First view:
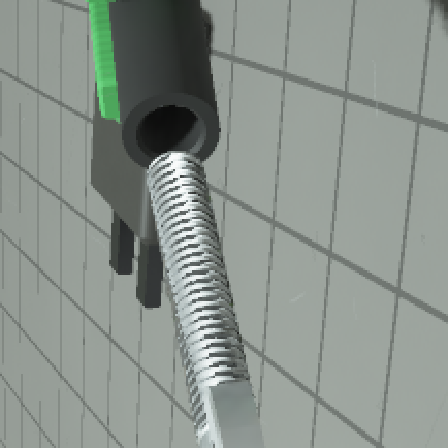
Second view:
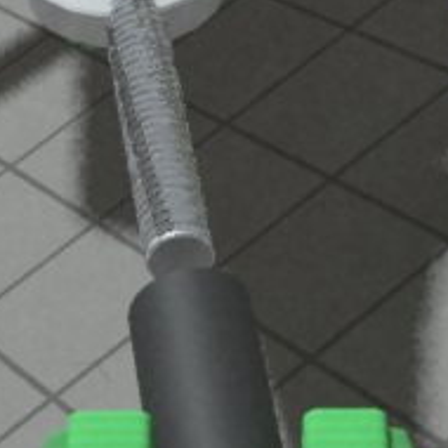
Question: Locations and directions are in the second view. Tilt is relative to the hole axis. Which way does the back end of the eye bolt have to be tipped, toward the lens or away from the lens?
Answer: Toward the lens
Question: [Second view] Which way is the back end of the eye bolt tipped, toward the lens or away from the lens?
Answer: Away from the lens
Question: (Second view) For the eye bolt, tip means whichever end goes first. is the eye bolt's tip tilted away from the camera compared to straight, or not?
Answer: no
